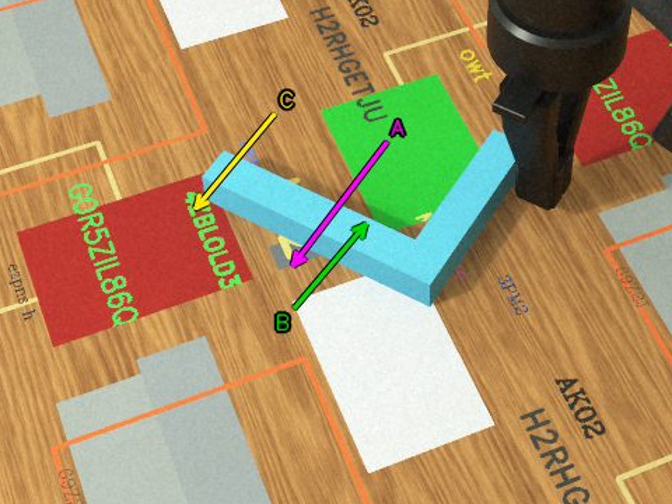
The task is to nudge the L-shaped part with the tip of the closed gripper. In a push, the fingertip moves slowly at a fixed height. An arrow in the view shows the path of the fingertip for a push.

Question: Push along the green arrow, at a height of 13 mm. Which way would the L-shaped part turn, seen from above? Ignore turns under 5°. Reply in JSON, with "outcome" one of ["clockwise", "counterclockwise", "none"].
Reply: {"outcome": "none"}
